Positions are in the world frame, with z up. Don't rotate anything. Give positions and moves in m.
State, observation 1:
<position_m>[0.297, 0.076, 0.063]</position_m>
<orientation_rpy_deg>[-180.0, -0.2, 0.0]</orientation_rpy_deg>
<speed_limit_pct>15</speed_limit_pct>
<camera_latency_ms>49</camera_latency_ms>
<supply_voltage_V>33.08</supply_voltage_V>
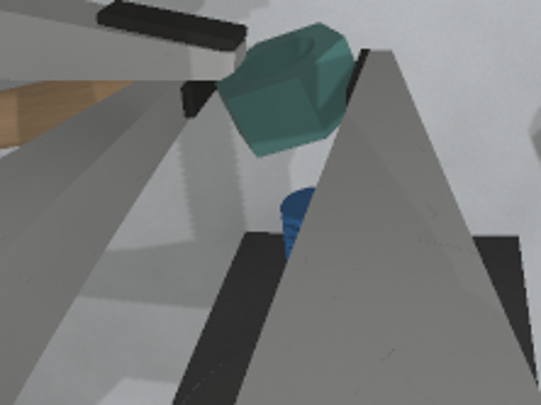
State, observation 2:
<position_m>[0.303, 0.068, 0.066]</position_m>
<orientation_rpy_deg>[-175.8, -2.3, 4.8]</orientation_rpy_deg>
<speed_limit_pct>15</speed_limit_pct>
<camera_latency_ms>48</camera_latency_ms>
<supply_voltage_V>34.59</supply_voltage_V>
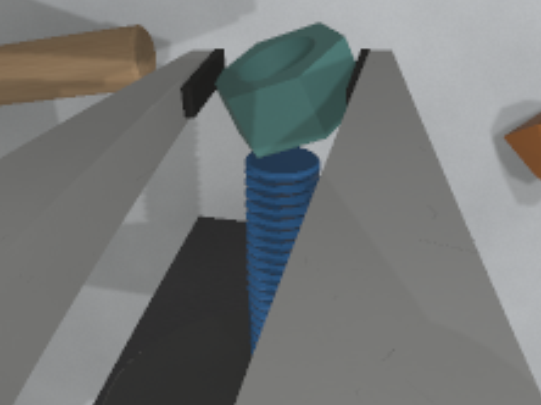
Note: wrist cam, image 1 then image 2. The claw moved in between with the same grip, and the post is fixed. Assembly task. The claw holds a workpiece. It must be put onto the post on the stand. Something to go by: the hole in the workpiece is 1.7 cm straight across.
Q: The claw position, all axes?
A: [0.303, 0.068, 0.066]

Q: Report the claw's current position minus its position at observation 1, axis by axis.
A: [0.006, -0.008, 0.003]

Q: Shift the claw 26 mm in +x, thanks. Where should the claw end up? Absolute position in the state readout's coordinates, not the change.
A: [0.329, 0.068, 0.066]
